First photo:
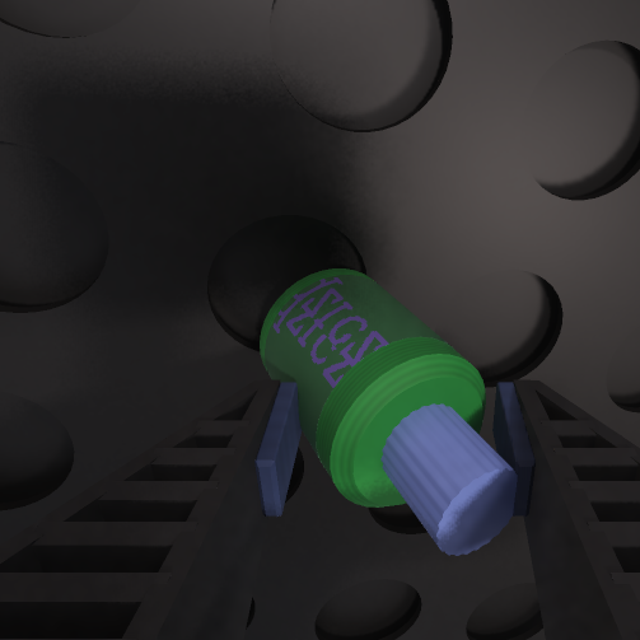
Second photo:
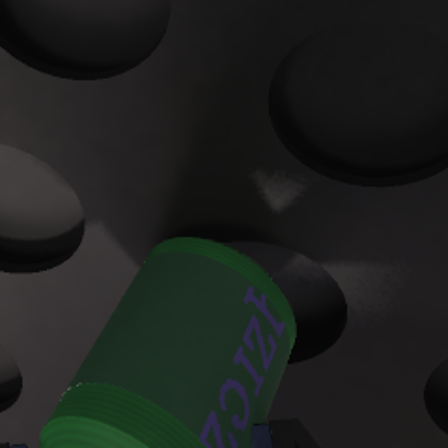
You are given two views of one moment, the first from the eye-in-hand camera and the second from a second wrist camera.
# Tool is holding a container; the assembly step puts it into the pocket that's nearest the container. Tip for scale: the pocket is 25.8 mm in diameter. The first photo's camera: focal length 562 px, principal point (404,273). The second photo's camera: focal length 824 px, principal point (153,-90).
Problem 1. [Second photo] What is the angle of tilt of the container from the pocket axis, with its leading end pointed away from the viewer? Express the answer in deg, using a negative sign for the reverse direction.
-1

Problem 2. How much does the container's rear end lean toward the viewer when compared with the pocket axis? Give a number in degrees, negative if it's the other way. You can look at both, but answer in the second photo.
-1

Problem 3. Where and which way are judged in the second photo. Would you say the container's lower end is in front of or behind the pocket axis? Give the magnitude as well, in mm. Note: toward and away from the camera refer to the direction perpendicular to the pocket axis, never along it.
in front, 5.8 mm

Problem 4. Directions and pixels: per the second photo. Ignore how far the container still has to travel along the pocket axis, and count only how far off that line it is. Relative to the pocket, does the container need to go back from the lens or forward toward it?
Back from the lens, 5.8 mm.
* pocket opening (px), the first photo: (290,289)
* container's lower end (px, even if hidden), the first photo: (323,327)
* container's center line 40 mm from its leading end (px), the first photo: (463,491)
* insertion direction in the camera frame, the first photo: [-0.23, -0.43, 0.87]
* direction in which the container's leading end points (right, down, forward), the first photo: [-0.50, -0.38, 0.78]
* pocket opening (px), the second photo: (256,306)
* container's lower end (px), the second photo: (222,290)
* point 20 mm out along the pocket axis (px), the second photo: (247,444)
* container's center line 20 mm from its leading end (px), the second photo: (160,418)
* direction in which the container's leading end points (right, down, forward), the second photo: [0.44, -0.40, 0.80]
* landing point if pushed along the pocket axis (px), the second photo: (224,272)
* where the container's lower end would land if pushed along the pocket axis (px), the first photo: (321,317)
